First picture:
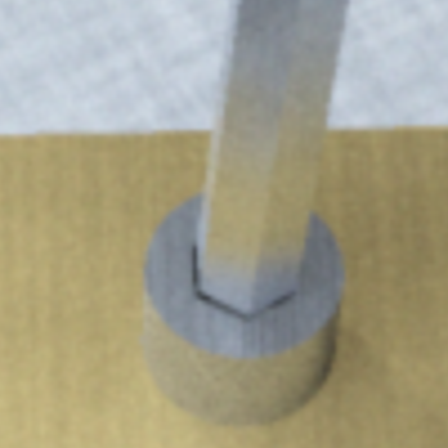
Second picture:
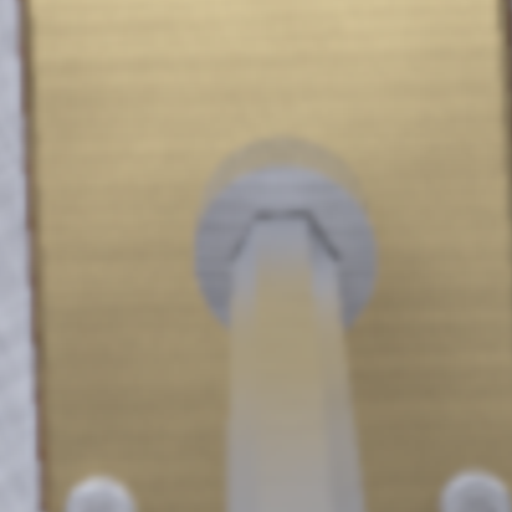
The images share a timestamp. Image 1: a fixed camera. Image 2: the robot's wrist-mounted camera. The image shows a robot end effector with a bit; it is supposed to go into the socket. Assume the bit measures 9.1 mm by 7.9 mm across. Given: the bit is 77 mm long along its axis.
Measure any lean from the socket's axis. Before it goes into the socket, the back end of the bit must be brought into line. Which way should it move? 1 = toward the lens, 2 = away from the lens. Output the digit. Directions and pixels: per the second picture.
1
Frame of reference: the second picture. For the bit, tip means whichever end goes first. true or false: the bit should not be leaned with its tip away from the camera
false
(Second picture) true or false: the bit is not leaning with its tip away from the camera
true
